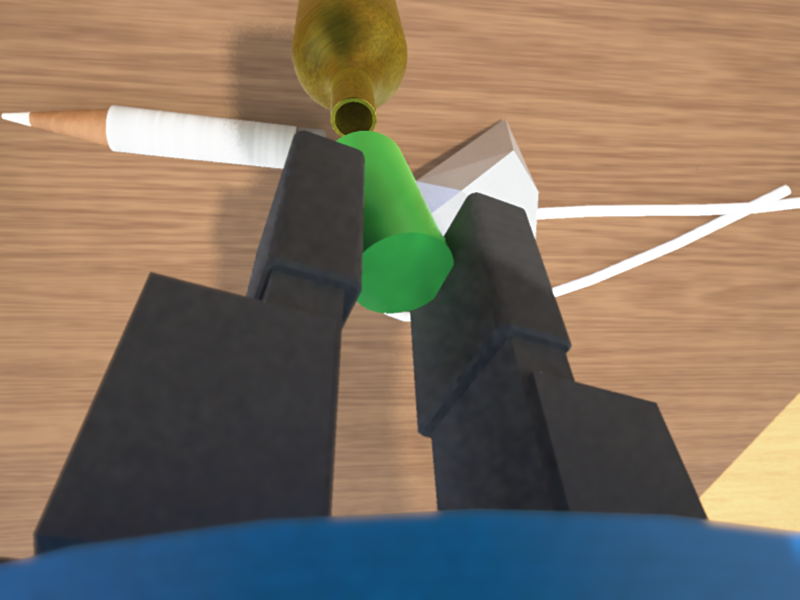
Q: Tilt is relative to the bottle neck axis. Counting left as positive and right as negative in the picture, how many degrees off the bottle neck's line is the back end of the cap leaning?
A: -9°
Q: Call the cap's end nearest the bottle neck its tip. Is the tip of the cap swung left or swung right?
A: It's swung left.
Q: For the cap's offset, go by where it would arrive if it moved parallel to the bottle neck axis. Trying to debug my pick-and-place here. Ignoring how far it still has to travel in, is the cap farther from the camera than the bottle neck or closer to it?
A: Farther
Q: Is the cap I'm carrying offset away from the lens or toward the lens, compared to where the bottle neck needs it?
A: It's offset away from the lens.
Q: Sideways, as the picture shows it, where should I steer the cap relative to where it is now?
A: Further left
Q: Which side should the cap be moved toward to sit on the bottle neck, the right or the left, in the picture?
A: left
